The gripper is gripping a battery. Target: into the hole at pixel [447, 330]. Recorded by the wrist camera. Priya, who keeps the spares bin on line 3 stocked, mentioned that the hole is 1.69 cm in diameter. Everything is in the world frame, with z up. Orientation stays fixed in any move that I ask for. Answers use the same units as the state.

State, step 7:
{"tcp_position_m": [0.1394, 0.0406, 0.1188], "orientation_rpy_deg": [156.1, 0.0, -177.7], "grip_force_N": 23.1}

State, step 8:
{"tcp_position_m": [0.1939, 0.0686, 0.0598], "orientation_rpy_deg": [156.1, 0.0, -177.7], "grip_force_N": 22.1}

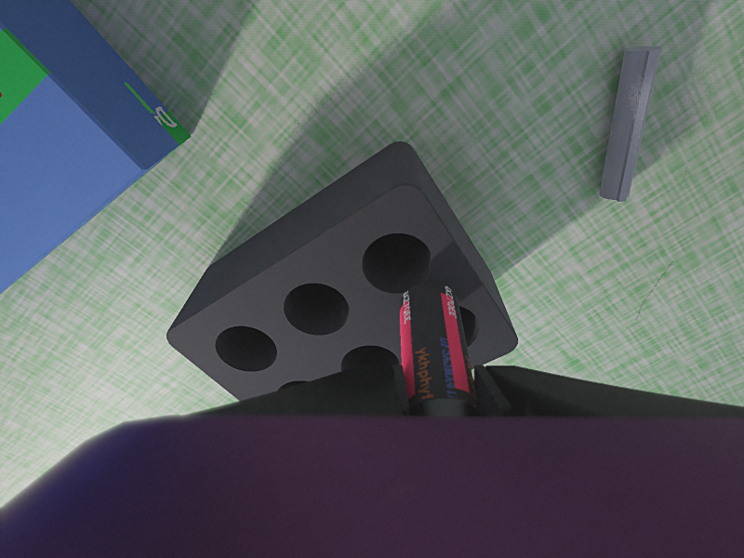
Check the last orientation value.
[156.1, 0.0, -177.7]
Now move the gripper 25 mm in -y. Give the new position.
[0.1939, 0.0436, 0.0598]
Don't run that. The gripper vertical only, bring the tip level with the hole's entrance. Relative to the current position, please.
[0.0000, 0.0000, -0.0026]
